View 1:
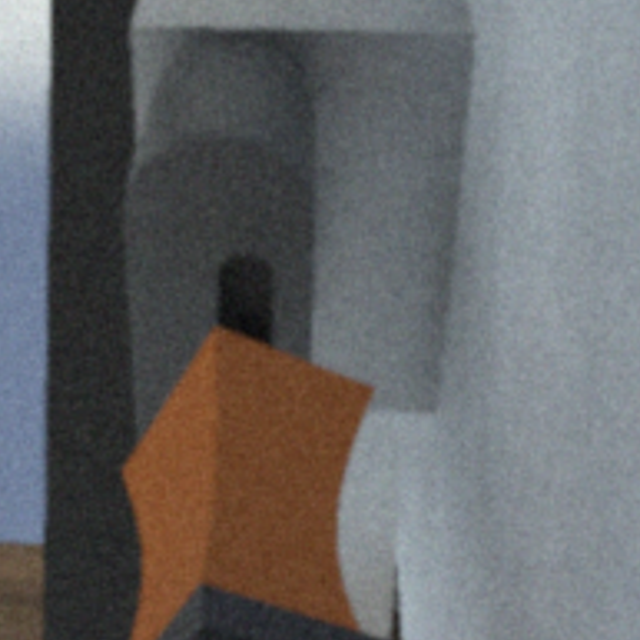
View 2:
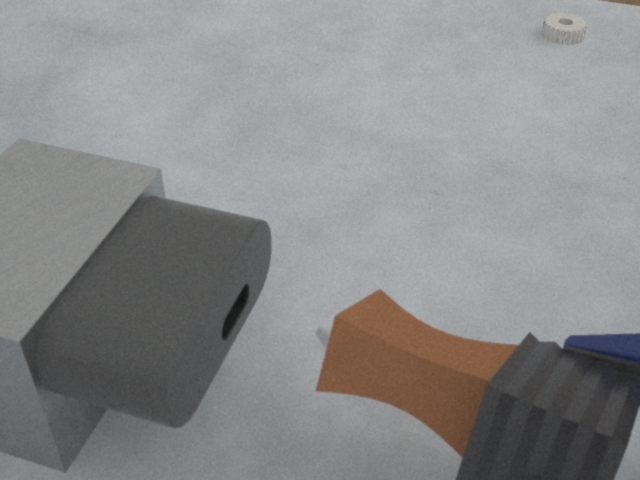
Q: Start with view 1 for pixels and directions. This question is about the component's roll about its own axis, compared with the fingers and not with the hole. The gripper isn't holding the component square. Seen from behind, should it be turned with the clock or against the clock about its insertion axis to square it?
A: It should be turned against the clock.
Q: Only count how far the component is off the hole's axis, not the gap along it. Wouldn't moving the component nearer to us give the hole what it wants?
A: No
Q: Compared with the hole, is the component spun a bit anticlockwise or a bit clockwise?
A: clockwise
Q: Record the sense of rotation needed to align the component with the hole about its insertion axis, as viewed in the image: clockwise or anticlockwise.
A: anticlockwise
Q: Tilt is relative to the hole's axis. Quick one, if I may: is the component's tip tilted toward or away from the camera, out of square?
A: Toward
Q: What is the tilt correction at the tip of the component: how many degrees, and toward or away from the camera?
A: 12° away from the camera
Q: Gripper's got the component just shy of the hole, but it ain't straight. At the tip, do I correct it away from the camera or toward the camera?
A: Away
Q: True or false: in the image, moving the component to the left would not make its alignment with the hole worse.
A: True
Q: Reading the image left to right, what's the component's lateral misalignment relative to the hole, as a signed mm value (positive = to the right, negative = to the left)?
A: +1 mm
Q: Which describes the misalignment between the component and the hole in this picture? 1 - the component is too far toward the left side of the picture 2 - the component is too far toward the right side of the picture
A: 2
